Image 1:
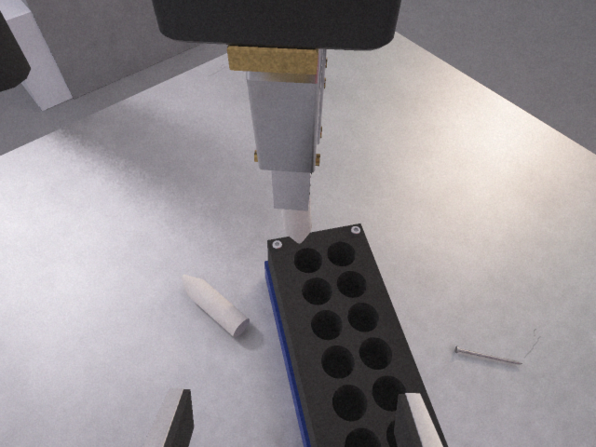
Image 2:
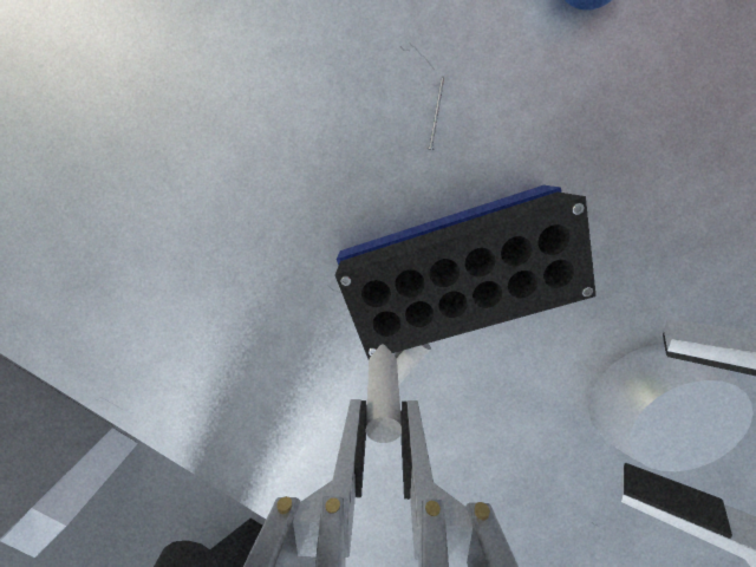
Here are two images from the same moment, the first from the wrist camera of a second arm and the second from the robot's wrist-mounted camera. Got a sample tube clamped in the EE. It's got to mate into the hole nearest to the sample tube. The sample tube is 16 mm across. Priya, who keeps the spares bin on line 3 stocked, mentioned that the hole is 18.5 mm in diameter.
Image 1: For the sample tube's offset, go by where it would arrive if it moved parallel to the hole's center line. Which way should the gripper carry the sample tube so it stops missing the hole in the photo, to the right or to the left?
It should carry it to the right.

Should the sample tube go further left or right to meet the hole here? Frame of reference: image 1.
right

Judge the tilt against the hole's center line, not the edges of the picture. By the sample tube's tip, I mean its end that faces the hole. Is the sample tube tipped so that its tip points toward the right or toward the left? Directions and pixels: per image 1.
Its tip points toward the right.

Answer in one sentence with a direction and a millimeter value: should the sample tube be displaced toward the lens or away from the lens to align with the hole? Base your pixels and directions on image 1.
It should be displaced 3 mm toward the lens.

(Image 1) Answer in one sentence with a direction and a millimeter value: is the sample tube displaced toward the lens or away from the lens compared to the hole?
It is displaced 3 mm away from the lens.

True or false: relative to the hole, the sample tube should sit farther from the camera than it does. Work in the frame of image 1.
False
